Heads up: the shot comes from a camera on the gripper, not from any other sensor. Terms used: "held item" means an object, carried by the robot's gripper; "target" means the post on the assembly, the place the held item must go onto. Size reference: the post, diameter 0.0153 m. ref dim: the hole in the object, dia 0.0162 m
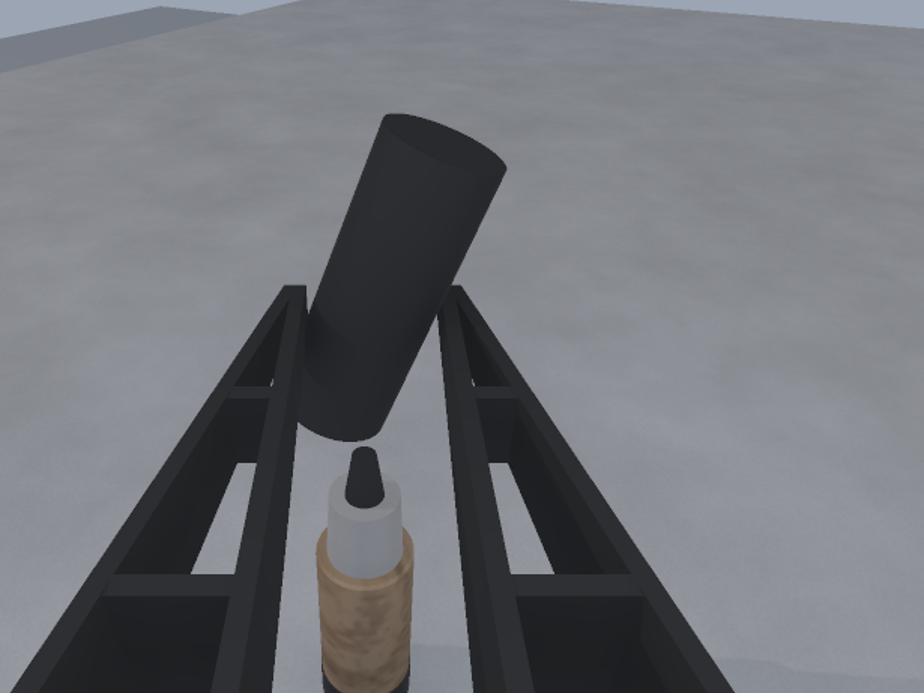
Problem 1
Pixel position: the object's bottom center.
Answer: x=332, y=404
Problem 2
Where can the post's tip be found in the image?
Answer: x=364, y=454
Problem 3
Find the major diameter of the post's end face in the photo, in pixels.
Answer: 25 px
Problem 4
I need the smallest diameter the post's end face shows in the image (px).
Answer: 17 px
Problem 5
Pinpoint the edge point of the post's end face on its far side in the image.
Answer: x=363, y=446
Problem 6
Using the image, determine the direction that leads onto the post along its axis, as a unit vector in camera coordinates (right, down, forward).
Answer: [0.00, 0.85, 0.52]
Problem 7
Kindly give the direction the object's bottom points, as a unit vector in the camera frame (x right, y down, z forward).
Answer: [-0.35, 0.81, 0.48]
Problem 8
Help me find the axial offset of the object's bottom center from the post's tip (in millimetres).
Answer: 14 mm
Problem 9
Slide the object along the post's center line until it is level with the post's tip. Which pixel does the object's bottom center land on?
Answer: x=334, y=466
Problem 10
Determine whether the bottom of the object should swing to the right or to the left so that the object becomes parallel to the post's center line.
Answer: right
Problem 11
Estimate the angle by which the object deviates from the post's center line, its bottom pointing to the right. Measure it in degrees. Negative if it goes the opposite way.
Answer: -20.4
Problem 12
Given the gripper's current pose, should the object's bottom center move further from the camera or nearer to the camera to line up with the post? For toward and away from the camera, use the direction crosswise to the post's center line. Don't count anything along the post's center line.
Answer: further
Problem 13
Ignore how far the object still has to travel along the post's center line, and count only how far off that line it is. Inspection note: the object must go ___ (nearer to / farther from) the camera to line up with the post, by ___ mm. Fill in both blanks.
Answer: Farther from, 3 mm
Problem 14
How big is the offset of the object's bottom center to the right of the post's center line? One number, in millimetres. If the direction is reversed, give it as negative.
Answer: -5
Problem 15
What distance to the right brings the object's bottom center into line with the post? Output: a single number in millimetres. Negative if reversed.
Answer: 5
